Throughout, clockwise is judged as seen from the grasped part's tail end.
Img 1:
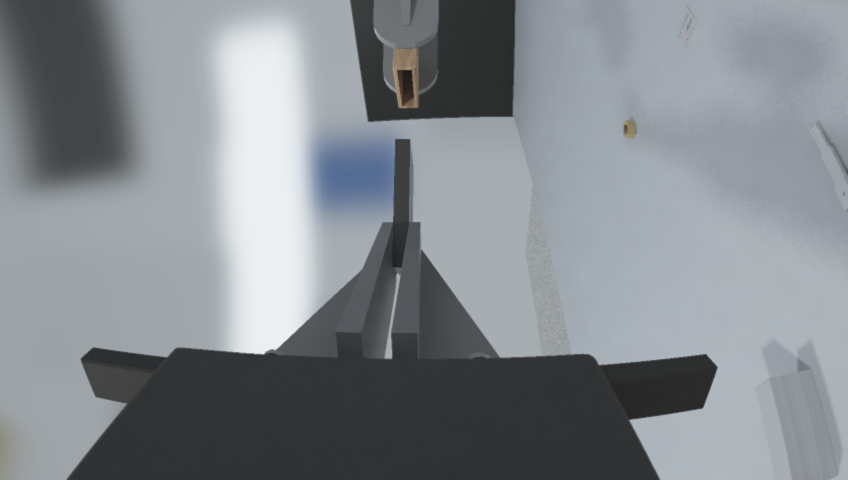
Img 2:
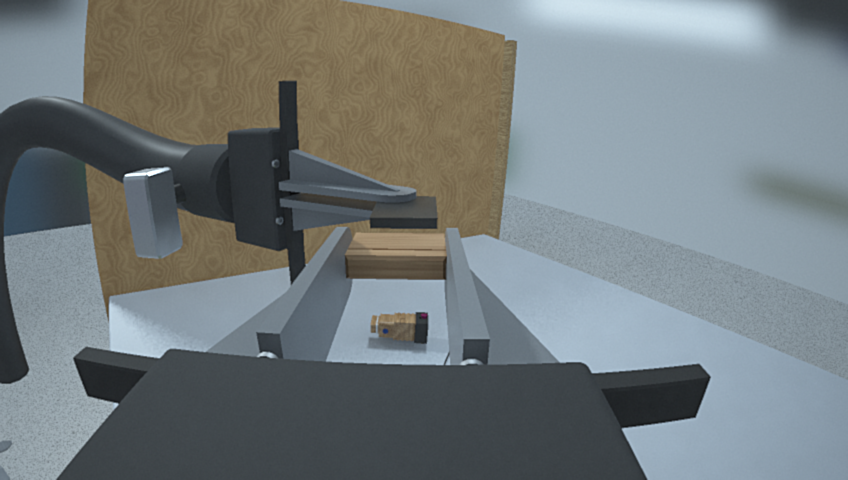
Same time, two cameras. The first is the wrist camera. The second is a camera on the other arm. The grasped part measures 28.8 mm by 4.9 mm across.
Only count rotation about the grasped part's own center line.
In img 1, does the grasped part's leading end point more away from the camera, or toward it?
Away
